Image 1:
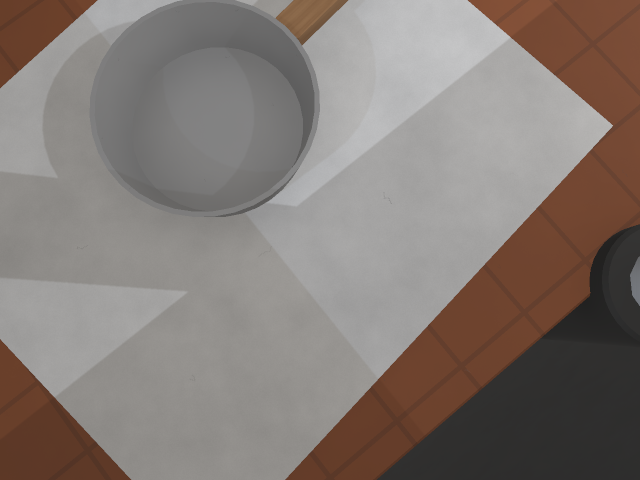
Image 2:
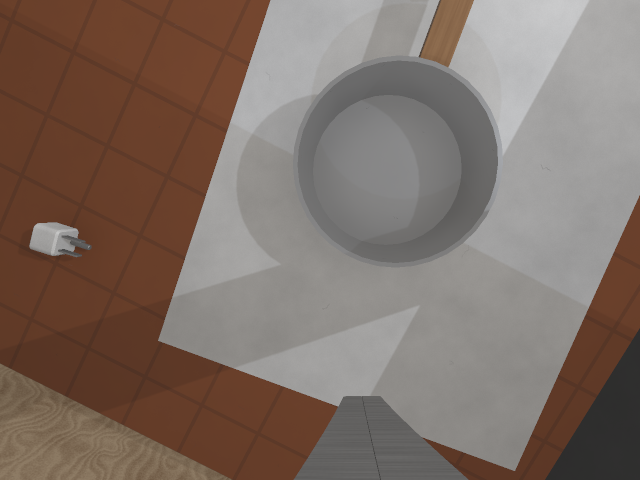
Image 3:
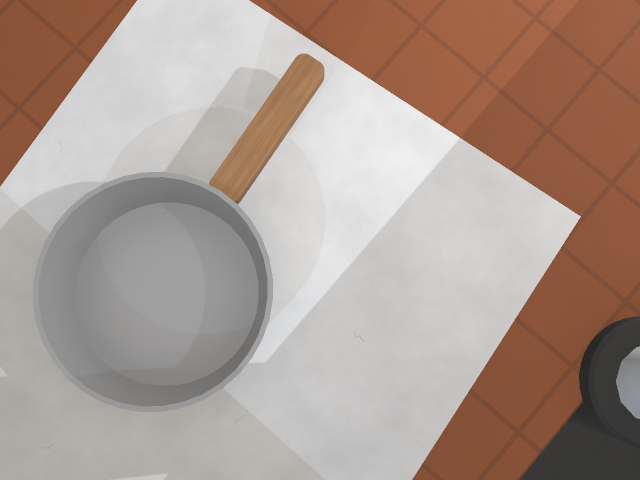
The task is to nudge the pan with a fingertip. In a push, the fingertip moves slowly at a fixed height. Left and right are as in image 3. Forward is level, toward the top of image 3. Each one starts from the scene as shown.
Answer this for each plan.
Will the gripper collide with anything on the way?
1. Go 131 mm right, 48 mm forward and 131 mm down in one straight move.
No
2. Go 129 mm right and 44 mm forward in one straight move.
No
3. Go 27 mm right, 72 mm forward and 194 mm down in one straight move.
Yes
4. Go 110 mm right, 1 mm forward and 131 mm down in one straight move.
No
